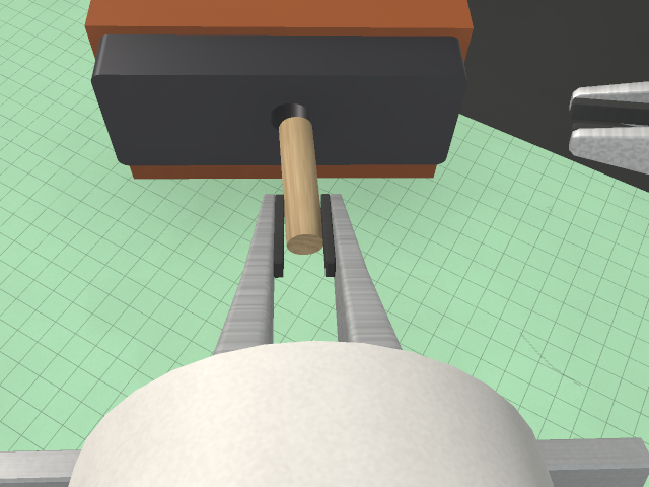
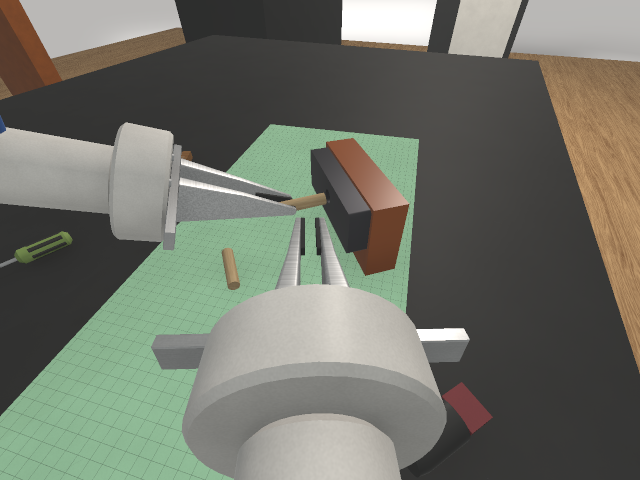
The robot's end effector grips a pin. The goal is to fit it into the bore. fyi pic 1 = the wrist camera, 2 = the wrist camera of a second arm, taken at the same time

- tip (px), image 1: [295, 128]
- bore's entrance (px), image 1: [290, 118]
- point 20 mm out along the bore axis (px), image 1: [291, 170]
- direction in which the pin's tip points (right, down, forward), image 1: [-0.09, -0.84, 0.54]
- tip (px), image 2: [324, 198]
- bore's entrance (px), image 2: [327, 196]
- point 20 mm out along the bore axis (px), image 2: [305, 200]
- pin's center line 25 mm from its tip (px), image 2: [295, 204]
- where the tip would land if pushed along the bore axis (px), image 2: [328, 197]
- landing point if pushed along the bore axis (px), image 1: [295, 119]

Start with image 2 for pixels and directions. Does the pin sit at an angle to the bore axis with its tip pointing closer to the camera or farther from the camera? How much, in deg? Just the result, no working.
farther, 2°

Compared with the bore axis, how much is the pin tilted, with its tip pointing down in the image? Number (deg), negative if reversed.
-2

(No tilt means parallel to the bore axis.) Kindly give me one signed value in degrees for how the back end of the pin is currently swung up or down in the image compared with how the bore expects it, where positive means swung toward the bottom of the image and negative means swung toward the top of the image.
+2°

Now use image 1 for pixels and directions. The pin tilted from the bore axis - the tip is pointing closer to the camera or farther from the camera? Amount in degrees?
0°
